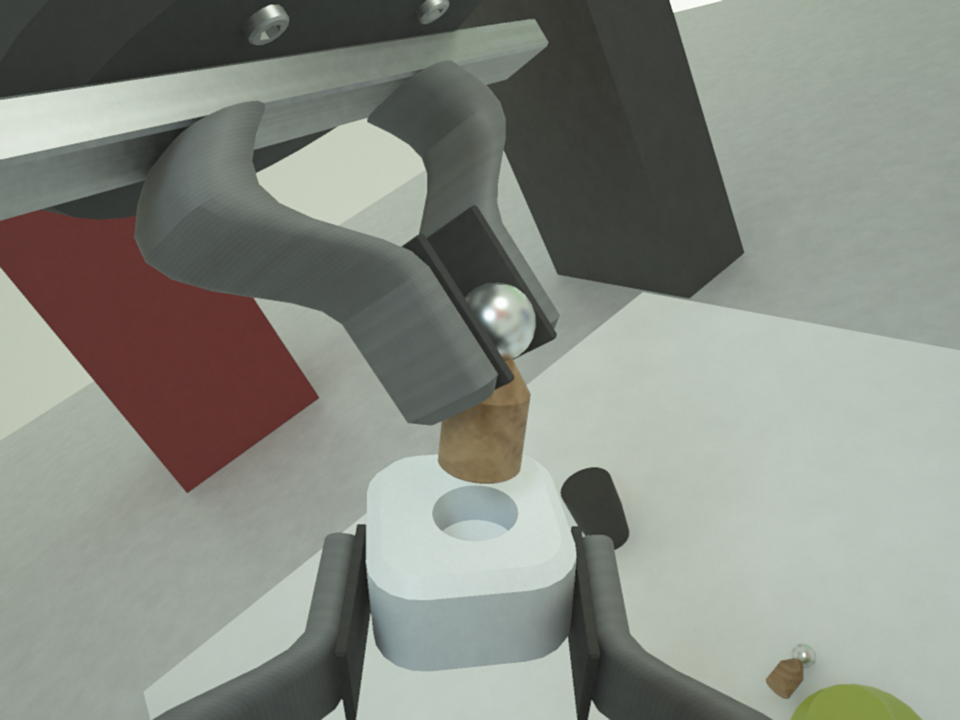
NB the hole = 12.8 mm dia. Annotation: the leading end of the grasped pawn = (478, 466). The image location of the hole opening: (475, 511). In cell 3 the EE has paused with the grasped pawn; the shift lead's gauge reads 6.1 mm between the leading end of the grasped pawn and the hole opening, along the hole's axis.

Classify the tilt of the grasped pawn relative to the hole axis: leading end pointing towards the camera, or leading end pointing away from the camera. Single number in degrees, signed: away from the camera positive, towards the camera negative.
-10.8

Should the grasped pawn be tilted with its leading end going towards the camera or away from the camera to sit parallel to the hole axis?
Away

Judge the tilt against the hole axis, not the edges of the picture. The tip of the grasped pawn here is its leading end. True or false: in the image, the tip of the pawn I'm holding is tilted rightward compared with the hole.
False

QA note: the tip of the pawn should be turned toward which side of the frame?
Right

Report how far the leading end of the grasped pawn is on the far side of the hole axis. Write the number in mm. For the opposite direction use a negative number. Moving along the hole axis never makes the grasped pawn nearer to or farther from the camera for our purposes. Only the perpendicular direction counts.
+3.1

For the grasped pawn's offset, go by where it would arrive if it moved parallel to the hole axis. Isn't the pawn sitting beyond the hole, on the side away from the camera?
Yes
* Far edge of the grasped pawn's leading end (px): (478, 450)
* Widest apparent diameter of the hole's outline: 86 px
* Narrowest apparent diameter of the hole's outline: 56 px
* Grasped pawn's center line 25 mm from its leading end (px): (498, 302)
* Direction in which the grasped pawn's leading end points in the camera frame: [-0.11, 0.95, 0.30]
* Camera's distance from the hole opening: 11.3 cm
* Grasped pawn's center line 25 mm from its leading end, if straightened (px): (478, 312)
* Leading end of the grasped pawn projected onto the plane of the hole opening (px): (478, 498)
